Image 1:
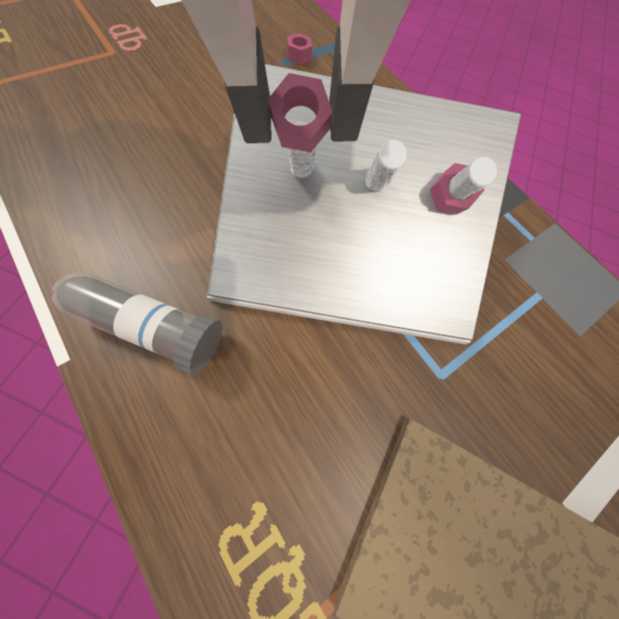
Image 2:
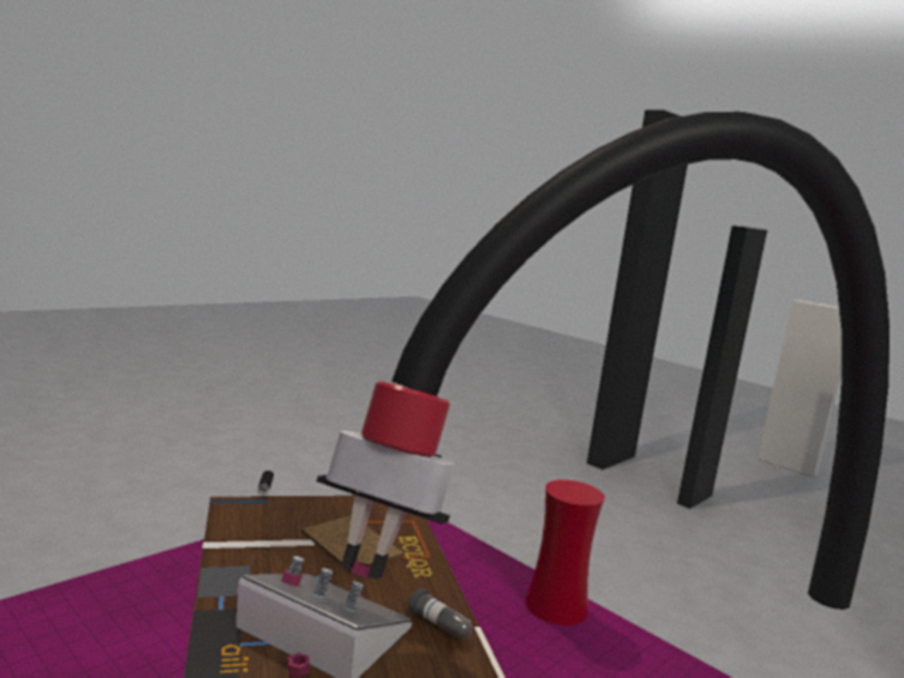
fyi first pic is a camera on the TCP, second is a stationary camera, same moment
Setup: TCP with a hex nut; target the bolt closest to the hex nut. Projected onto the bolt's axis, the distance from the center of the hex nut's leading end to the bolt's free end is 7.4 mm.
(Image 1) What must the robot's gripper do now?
It's lined up and straight, so guide it straight on.
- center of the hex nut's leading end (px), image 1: (300,124)
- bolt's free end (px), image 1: (301,136)
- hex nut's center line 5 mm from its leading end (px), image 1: (300,113)
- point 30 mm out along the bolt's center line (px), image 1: (299,64)
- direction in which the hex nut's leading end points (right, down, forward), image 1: [-0.01, -0.07, 1.00]
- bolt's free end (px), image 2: (357,583)
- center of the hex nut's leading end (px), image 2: (360,574)
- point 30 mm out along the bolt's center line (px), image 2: (369,547)
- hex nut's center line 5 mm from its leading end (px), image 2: (362,568)
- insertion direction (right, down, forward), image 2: [-0.30, 0.94, -0.17]
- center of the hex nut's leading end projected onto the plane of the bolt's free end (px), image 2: (357,583)
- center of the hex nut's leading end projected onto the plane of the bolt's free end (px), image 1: (301,137)
